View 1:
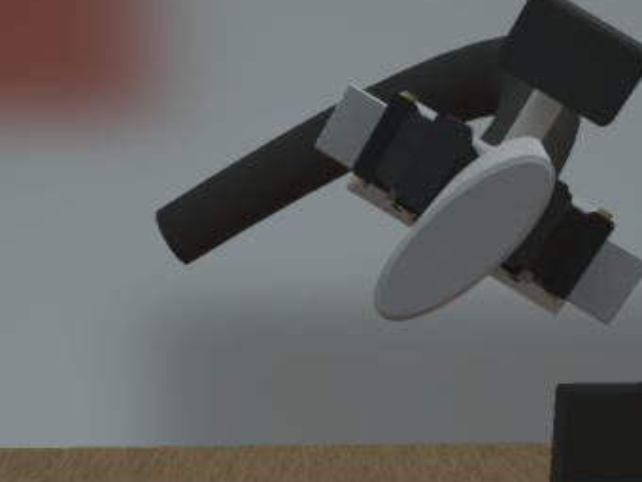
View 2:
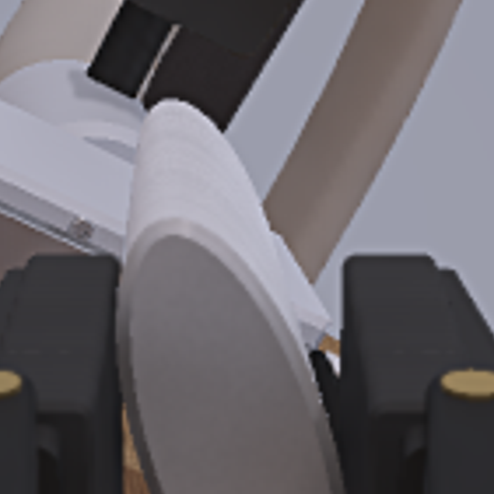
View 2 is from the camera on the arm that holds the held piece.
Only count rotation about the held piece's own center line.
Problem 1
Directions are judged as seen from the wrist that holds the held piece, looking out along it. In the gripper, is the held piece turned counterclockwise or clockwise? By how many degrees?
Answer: Counterclockwise, 18°
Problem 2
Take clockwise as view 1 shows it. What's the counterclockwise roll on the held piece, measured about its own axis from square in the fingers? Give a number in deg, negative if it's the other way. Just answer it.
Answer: -18
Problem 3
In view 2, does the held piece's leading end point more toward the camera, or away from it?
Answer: Away
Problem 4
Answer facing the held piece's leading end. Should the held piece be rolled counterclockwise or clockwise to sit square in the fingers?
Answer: Counterclockwise
